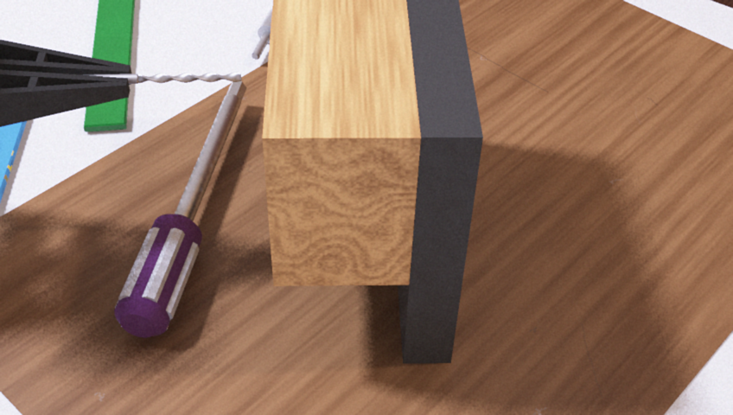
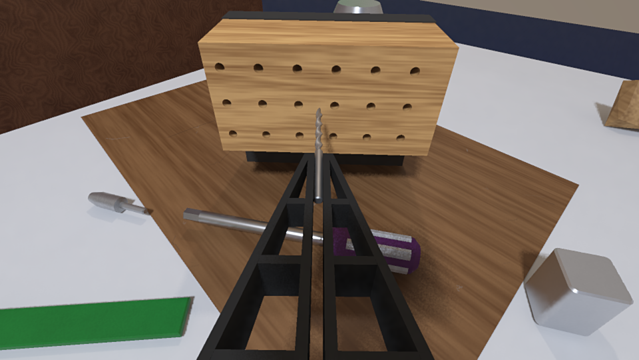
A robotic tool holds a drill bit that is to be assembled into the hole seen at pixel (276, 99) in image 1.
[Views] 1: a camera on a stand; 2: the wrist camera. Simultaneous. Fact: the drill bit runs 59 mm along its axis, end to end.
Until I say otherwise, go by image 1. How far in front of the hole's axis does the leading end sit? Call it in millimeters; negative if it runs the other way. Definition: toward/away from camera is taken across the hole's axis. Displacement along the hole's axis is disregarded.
-3.8

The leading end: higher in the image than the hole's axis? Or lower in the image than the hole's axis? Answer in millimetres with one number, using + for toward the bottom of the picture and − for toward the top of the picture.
-6.9

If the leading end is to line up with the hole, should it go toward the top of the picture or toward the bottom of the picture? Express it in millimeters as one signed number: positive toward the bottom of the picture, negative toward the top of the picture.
6.9
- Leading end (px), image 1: (241, 77)
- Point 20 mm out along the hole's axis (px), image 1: (212, 99)
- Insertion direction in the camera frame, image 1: [1.00, -0.01, 0.03]
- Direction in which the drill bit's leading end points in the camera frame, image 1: [1.00, -0.02, 0.05]
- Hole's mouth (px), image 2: (334, 105)
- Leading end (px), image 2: (319, 110)
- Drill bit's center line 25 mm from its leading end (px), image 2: (318, 141)
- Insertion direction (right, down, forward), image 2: [0.03, -0.64, 0.76]
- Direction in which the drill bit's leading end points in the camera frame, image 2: [0.01, -0.65, 0.76]
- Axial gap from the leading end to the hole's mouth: 11.2 mm
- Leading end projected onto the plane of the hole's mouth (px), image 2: (320, 99)
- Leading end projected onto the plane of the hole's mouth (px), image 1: (276, 76)

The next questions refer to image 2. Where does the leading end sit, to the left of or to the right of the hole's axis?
Left

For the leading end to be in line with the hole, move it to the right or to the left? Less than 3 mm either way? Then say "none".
Right
